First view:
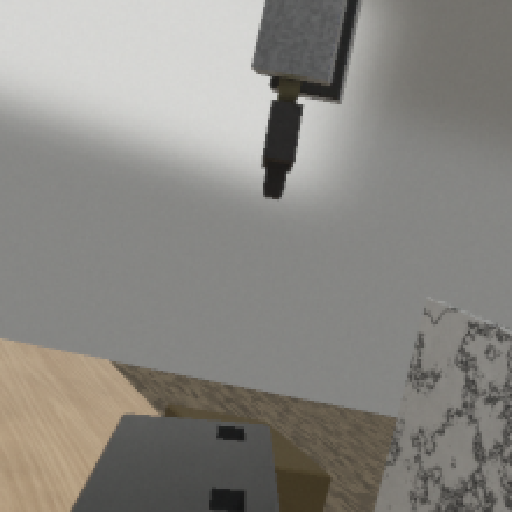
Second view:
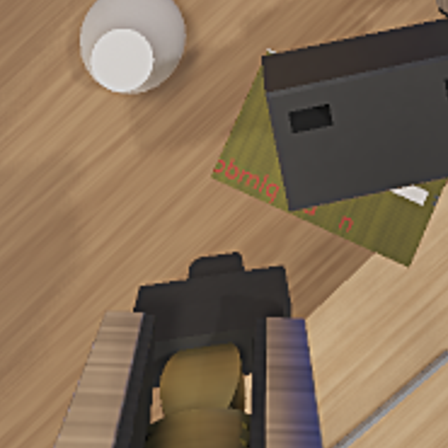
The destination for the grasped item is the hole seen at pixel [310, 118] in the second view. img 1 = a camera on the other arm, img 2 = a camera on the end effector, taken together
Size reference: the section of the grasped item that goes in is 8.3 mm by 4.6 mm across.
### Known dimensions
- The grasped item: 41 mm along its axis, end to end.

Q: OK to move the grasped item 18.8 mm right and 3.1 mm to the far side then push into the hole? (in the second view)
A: Not yet. Swing the grasped item's rear end 5 degrees right and 5 degrees to the far side, pivoting on its leading end. Then make that move, and push it straight in.

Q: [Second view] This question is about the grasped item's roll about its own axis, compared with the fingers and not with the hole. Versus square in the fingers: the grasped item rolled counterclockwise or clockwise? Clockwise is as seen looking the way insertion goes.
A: counterclockwise
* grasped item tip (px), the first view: (271, 197)
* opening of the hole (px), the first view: (231, 433)
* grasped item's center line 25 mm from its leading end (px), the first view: (289, 83)
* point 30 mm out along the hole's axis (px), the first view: (244, 258)
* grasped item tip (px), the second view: (219, 264)
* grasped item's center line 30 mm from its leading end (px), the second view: (198, 427)
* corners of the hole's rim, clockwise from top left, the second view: (288, 112), (329, 103), (333, 125), (292, 133)
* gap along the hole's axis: 41.5 mm
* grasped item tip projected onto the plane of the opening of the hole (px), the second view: (219, 115)
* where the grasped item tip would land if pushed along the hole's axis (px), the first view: (256, 409)

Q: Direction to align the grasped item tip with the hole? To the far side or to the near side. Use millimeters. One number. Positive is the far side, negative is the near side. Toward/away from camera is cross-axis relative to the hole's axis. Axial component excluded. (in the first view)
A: -18.5
